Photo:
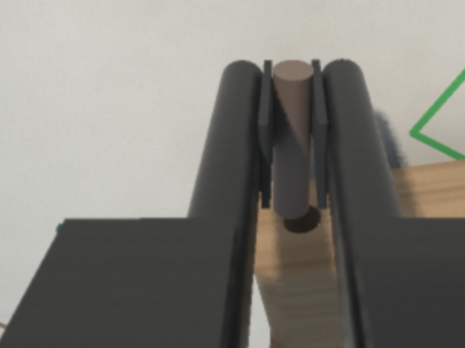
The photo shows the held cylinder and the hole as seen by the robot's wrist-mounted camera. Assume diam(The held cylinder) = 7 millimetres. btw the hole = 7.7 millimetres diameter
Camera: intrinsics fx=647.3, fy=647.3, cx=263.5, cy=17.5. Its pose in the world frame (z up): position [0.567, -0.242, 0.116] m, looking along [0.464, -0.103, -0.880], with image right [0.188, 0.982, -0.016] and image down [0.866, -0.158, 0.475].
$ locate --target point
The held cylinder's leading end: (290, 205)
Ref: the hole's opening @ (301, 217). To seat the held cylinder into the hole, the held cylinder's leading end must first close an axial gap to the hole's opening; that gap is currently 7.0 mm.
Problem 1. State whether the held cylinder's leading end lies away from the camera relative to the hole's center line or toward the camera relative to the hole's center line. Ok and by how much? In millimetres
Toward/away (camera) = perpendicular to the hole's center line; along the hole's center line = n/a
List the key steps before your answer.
Leading end at (290, 205), hole at (301, 217)
Gap along the axis ≈ 7.0 mm
Pushed straight in, it lands at (296, 232)
Its miss has a component of 13.1 px toward the camera
Scale that way ≈ 3.79 px/mm
Offset = 13.1 / 3.79 = 3.5 mm
Answer: Toward, 3.5 mm

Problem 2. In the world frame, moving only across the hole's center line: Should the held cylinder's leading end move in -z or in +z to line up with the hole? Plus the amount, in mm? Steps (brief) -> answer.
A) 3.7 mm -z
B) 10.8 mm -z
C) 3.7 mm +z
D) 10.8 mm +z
Move right ≈ 1.6 mm, along [0.00, 0.99, -0.14]
Move away from the camera ≈ 3.5 mm, along [0.00, -0.14, -0.99]
z: 1.6 × -0.14 + 3.5 × -0.99 = -3.7 mm
Answer: A

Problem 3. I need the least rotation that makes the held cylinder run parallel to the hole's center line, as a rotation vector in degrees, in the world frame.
[0, 2, 11]

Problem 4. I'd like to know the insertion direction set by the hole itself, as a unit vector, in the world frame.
[1.00, 0.00, 0.00]

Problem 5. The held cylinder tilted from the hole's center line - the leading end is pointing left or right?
Left

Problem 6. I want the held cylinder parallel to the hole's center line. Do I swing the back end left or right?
Left
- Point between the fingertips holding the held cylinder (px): (292, 96)
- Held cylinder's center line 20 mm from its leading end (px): (292, 118)
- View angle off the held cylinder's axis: 48°
